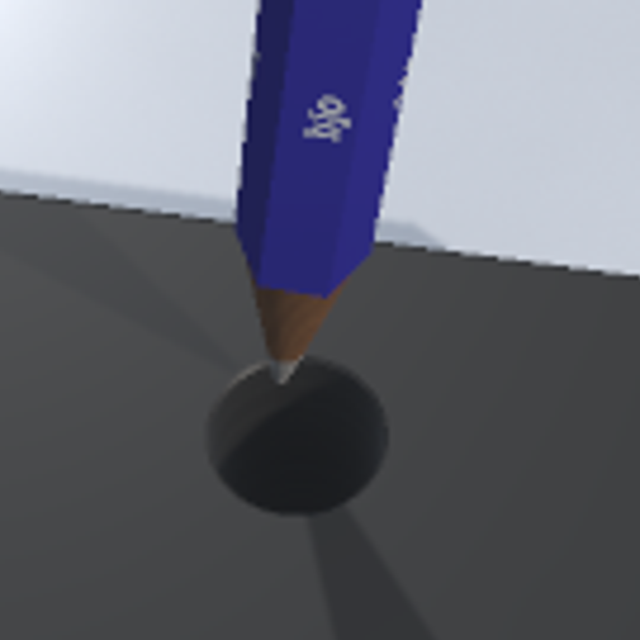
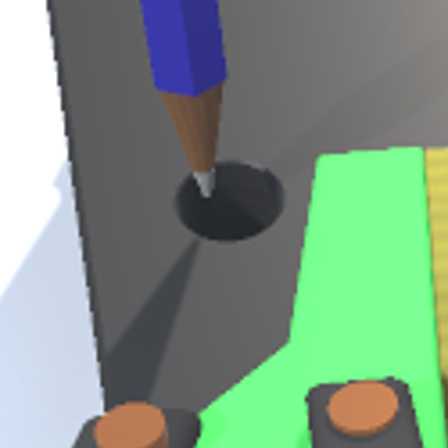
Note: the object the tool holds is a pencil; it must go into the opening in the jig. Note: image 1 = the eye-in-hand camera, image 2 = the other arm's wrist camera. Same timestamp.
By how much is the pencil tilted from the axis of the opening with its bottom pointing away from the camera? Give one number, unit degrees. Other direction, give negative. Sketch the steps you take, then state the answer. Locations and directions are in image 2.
If it were straight, the pencil would be seen about 43° from end-on
It's seen about 48° from end-on
Its tail end leans 48 - 43 = 5° away from the camera, so its bottom points towards the camera
Answer: -5

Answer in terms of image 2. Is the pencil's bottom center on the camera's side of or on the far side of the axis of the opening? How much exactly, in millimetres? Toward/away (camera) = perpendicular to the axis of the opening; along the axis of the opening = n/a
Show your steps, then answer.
Image 2: bottom at (207, 195), opening at (229, 200)
Image 1: bottom at (280, 378), opening at (296, 434)
Let g be the gap along the axis, d the offset away from image 2's camera, and s the offset to the right in image 2
s ≈ -2.6 mm
In image 2 it looks 0.9 mm out along the axis: 0.67 g + 0.74 d + 0.01 s = 0.9
In image 1 it looks -1.1 mm across the axis (right is positive): 0.97 d - 0.25 s = -1.1
Solving: g = 3.4 mm, d = -1.8 mm
Answer: camera's side, 1.8 mm
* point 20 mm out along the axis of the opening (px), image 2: (216, 82)
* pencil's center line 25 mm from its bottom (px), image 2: (182, 28)
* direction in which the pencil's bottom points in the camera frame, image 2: [0.00, 0.71, 0.70]
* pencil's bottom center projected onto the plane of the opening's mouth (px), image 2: (209, 213)
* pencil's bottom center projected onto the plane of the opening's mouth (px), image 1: (281, 400)
